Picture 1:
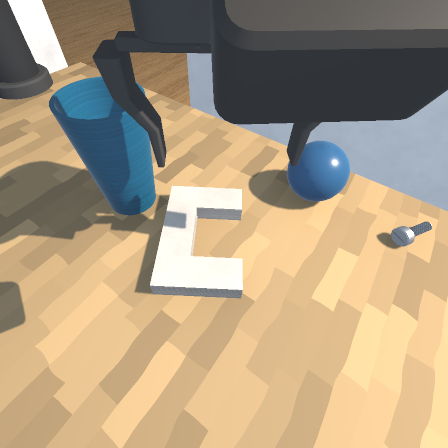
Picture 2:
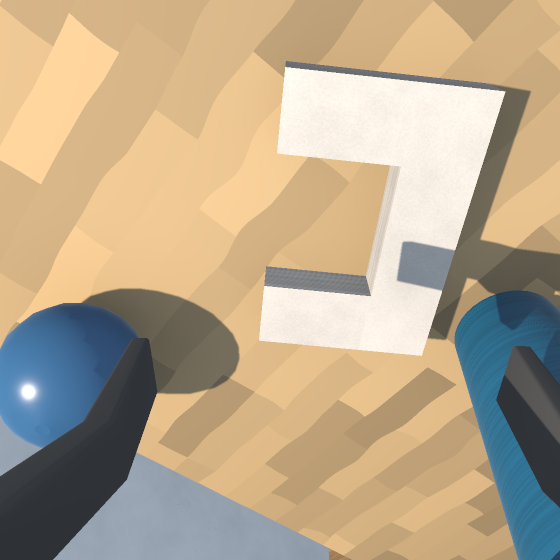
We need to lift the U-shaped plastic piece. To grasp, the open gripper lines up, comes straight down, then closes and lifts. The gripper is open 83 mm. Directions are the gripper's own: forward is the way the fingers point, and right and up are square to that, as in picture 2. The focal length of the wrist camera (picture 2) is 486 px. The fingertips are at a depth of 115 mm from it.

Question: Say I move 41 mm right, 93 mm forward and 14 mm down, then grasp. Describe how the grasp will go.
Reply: It's held firmly, and lifts cleanly.

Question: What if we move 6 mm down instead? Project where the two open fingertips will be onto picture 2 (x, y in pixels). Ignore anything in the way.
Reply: (156, 386) and (497, 394)

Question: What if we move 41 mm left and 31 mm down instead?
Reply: (18, 451) and (323, 459)

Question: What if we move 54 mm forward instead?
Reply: (193, 260) and (443, 265)

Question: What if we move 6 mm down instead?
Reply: (156, 386) and (497, 394)
